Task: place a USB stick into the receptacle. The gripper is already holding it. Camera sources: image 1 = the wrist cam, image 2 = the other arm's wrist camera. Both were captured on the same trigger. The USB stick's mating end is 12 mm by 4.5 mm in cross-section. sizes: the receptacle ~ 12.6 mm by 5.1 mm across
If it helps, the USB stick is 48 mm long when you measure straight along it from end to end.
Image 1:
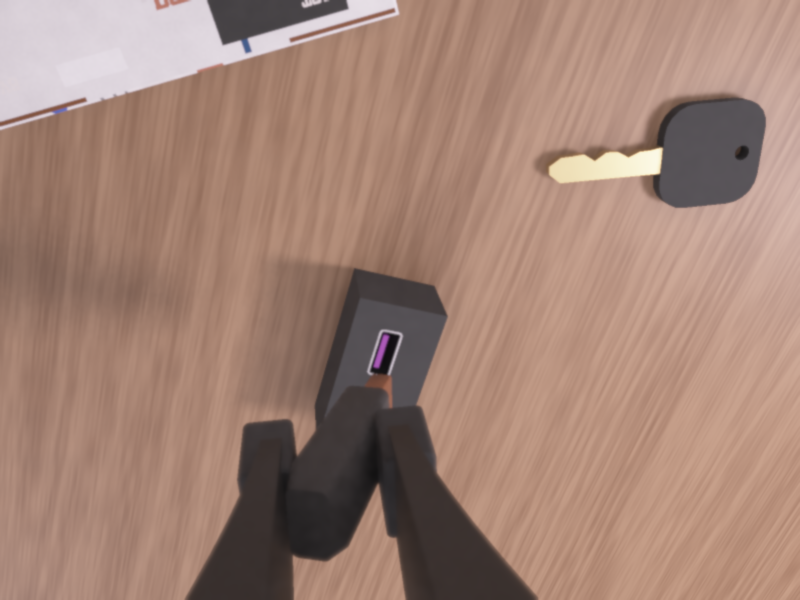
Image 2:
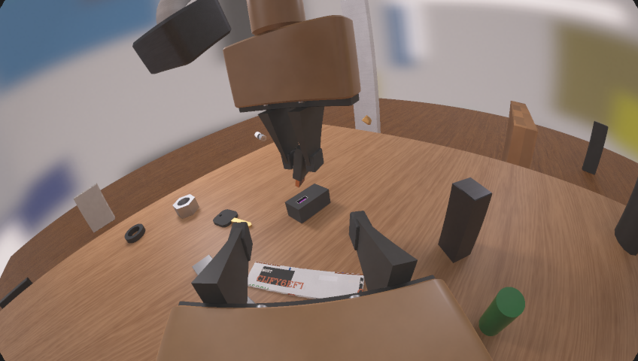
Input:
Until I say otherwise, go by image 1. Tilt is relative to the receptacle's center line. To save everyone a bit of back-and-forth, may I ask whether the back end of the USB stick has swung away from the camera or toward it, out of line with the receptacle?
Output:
Toward
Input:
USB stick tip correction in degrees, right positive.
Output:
-19
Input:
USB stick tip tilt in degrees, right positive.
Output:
19
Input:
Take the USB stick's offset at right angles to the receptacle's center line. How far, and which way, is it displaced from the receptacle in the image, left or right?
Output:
2.8 mm left
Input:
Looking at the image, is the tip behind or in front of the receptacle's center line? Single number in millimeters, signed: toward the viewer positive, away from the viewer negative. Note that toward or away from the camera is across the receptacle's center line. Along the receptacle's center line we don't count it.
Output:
1.8
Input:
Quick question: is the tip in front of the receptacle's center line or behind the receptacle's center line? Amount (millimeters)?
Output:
In front, 1.8 mm
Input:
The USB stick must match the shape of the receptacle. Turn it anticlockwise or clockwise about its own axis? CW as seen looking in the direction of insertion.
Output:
Clockwise
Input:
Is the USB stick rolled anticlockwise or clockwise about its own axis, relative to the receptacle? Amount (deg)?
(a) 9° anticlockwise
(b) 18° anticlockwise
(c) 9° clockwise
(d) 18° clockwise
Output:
b
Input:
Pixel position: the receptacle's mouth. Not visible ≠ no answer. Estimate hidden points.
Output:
x=384, y=353
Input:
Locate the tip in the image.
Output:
x=382, y=398
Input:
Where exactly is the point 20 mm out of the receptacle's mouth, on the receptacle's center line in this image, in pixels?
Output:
x=394, y=397
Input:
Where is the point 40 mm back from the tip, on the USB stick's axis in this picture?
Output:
x=325, y=497
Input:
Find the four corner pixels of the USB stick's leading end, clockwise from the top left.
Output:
x=372, y=373, x=391, y=374, x=392, y=423, x=373, y=421
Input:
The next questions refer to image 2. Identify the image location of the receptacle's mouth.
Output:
x=301, y=199
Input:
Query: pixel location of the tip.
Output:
x=300, y=183
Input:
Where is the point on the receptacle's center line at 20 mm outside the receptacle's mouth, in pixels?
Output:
x=298, y=183
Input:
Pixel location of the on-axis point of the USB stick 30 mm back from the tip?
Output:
x=301, y=161
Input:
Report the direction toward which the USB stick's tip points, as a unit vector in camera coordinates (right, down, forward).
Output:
[-0.12, 0.68, 0.72]
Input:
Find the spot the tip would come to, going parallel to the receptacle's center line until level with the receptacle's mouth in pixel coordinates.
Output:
x=303, y=200
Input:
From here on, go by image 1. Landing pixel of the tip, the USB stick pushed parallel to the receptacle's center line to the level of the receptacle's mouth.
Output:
x=372, y=350
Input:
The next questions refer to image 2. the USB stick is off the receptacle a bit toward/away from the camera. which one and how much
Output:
toward, 2.9 mm
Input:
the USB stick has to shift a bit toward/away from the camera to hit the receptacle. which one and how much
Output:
away, 2.9 mm
